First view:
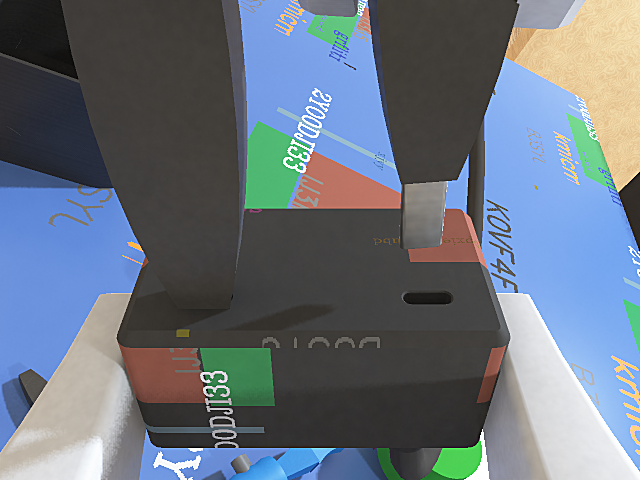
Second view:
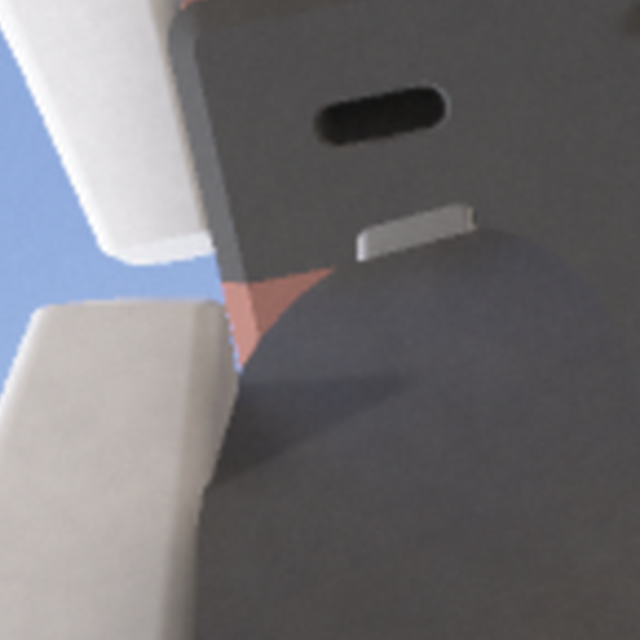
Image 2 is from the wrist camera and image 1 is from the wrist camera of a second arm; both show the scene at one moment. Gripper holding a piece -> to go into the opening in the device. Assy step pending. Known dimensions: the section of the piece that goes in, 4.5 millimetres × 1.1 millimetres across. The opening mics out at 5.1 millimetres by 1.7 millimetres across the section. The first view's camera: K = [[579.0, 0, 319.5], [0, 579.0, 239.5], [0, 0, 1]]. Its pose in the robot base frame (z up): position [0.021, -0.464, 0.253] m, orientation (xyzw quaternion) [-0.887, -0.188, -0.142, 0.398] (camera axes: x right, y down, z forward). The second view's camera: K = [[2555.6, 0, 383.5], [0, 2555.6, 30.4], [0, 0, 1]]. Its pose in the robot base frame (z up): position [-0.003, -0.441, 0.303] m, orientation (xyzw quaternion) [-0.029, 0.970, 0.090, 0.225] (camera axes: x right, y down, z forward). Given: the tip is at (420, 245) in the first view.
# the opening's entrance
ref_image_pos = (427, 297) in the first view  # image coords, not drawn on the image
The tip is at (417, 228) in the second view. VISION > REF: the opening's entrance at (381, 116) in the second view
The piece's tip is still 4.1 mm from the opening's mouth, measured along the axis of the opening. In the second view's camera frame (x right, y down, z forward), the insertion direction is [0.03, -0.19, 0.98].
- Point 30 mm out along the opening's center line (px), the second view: (345, 354)
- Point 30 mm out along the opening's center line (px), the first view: (475, 2)

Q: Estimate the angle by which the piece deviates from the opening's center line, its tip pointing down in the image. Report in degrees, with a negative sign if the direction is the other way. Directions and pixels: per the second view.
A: 1
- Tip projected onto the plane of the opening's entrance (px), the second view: (419, 201)
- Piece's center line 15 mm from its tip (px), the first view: (429, 116)
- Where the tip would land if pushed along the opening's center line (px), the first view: (416, 273)

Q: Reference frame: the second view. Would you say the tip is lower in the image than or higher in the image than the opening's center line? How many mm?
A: 3.4 mm lower

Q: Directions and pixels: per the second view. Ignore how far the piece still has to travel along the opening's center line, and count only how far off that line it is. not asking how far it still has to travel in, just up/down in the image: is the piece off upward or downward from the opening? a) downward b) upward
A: a

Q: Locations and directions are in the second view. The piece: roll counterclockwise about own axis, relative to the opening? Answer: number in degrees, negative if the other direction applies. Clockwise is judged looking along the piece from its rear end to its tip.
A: 3

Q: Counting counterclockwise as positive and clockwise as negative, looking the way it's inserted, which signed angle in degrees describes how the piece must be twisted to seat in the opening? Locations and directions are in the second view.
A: -3°

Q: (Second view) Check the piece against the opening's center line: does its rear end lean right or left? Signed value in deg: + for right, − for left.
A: 3

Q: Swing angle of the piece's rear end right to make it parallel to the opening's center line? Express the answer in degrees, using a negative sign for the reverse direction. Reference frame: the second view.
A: -3
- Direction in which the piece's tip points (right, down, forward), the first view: [0.05, 0.78, 0.63]

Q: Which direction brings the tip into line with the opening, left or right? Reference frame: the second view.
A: Left

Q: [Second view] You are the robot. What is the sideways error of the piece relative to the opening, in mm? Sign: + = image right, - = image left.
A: +1.5 mm
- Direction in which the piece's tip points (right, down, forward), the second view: [-0.02, -0.18, 0.98]
